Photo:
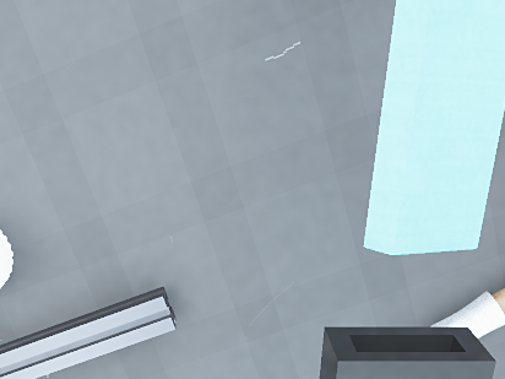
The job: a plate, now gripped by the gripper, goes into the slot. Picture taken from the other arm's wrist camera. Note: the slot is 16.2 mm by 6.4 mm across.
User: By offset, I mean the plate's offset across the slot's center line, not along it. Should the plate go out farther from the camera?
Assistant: Yes
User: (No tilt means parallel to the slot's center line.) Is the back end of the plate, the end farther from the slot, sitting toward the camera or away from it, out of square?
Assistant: Away from it
